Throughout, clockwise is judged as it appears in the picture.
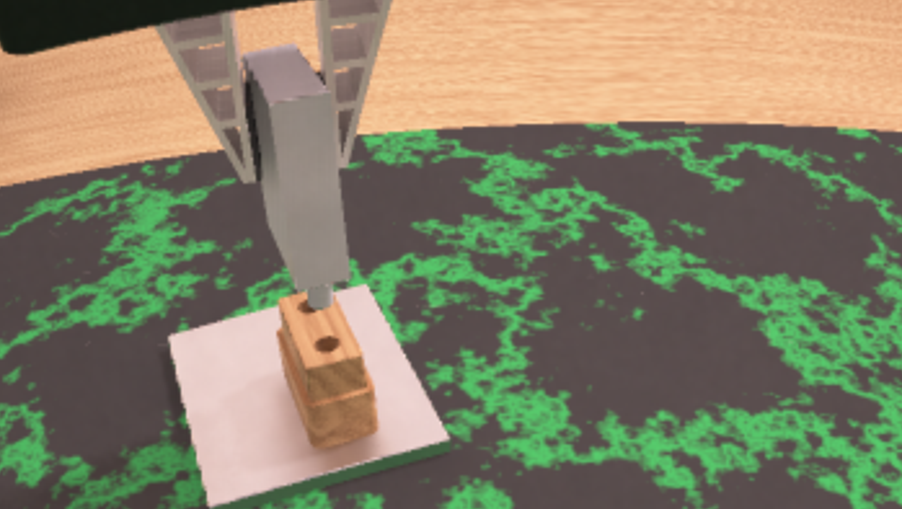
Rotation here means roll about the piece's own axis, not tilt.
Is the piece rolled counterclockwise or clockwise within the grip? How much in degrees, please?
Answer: 9° counterclockwise
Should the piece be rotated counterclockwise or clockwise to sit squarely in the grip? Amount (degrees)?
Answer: 9° clockwise
